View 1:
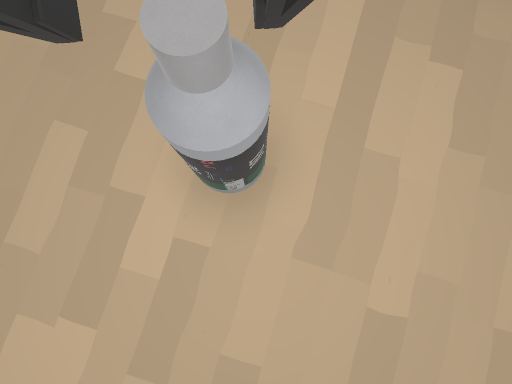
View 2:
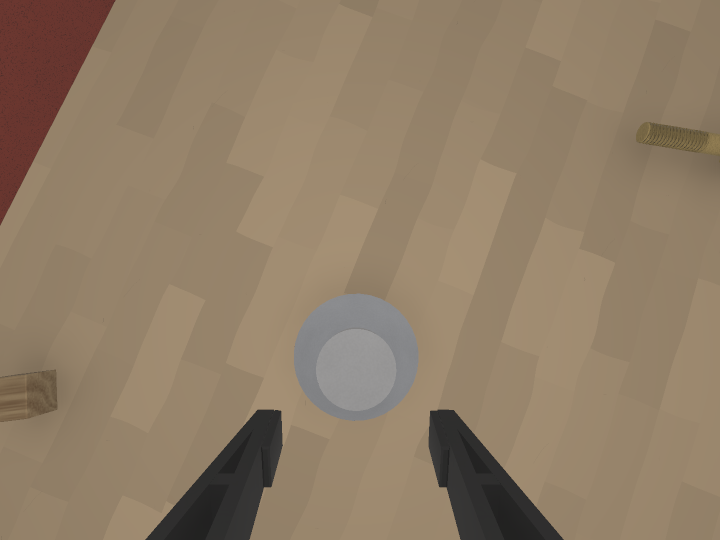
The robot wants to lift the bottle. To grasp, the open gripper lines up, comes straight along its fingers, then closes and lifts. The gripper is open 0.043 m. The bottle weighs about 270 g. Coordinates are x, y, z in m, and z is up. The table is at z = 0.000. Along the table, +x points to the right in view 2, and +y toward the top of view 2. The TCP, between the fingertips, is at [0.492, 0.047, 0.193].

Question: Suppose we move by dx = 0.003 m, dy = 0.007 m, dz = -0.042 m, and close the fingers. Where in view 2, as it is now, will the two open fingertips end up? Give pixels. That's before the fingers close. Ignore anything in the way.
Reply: [308, 381] and [416, 381]

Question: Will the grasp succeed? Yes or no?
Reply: Yes

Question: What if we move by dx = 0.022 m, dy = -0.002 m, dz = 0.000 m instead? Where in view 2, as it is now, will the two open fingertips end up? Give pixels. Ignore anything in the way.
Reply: [356, 435] and [503, 435]

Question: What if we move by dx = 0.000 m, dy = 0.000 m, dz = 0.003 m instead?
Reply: [280, 430] and [430, 430]

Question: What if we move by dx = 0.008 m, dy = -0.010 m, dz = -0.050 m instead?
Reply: [323, 420] and [427, 420]

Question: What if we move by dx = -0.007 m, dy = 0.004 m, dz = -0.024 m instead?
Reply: [274, 398] and [395, 398]

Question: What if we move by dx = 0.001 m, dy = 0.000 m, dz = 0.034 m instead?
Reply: [260, 469] and [462, 469]

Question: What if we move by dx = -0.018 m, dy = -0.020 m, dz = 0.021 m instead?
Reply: [187, 538] and [368, 538]

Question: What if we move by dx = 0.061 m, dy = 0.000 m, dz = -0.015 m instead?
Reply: [476, 415] and [605, 415]

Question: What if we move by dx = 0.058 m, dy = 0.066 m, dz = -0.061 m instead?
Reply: [435, 243] and [528, 244]
